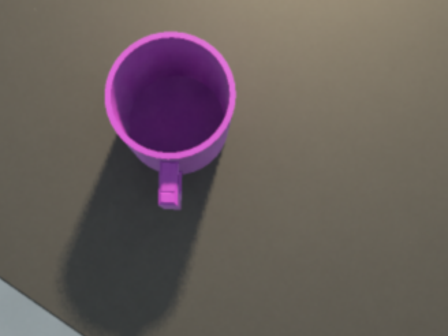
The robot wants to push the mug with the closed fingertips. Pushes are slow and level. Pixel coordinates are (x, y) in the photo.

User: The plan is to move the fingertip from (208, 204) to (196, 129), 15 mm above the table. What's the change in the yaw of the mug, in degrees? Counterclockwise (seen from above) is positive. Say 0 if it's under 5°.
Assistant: 24
